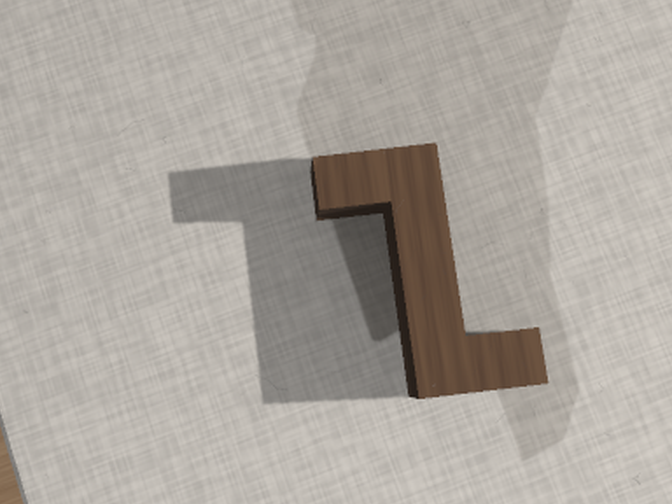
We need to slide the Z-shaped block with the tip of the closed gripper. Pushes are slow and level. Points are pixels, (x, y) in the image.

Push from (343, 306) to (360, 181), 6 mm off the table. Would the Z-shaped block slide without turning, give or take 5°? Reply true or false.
false

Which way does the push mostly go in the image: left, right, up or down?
up
